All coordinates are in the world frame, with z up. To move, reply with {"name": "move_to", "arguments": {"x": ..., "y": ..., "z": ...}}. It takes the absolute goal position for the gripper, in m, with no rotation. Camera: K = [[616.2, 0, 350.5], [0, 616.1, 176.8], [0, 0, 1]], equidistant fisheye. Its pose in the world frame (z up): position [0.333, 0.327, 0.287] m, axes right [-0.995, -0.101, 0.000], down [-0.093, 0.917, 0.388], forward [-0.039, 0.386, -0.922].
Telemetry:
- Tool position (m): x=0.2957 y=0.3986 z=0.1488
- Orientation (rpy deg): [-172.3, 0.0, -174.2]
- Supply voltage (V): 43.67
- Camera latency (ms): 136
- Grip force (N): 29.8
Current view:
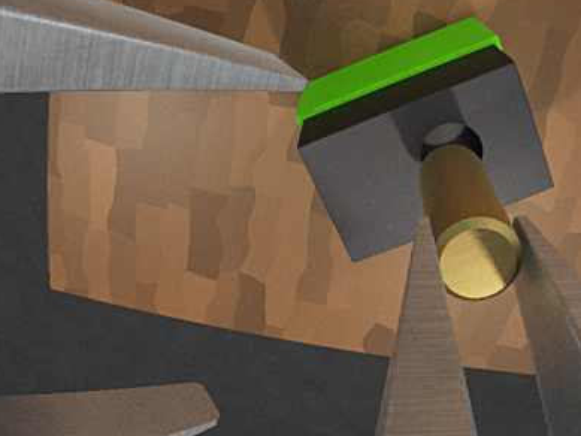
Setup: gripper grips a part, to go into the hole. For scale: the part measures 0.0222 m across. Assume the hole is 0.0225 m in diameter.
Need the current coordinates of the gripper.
x=0.2957 y=0.3986 z=0.1488
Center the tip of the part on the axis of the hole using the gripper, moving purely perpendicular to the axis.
{"name": "move_to", "arguments": {"x": 0.2941, "y": 0.3951, "z": 0.1488}}
